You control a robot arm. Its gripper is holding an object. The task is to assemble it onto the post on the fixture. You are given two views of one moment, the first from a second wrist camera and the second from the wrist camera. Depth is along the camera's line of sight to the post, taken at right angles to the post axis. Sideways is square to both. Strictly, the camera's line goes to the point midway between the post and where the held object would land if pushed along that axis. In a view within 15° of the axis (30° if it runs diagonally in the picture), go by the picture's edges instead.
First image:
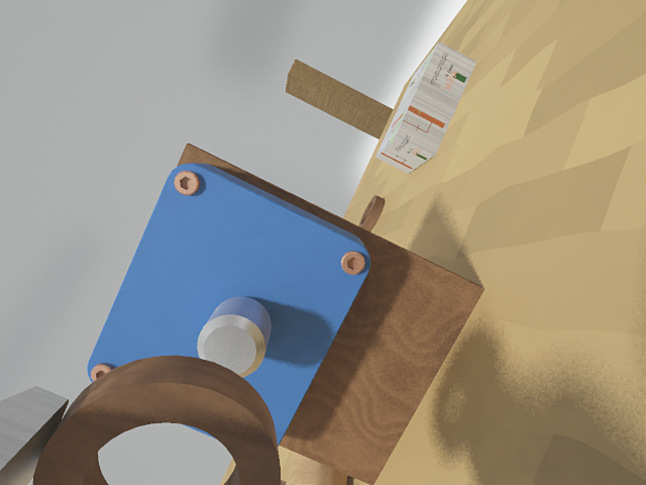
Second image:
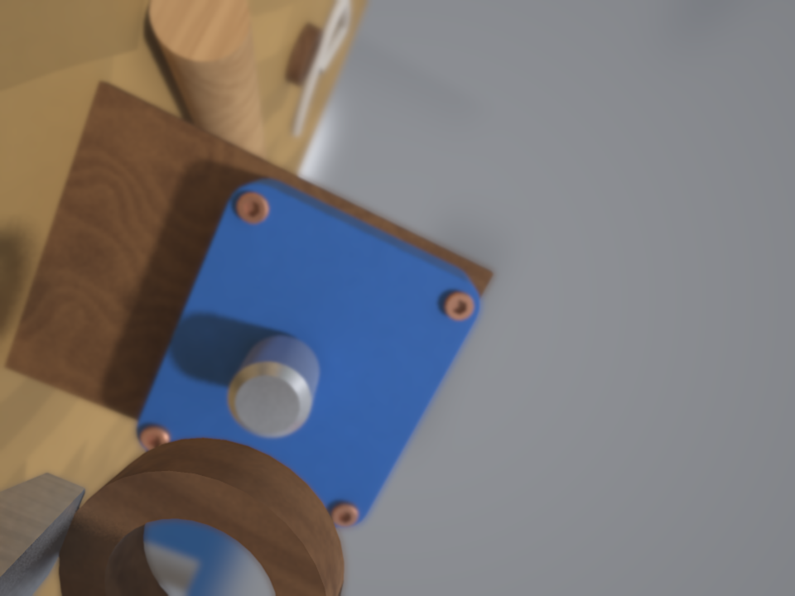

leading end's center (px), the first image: (170, 451)
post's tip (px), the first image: (229, 350)
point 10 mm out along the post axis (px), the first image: (221, 369)
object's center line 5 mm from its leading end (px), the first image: (165, 474)
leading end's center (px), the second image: (220, 553)
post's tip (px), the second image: (267, 405)
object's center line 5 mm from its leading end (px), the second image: (202, 581)
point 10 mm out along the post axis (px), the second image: (256, 430)
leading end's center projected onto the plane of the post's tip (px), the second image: (276, 408)
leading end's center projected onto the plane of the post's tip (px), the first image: (222, 347)
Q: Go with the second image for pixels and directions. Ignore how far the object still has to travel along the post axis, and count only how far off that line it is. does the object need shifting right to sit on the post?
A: no
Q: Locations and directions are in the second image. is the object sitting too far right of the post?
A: yes
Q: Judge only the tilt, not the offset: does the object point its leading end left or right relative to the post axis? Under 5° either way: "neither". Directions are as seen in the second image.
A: right
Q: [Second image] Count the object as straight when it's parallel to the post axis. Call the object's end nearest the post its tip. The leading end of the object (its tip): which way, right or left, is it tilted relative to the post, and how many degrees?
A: Right, 10°
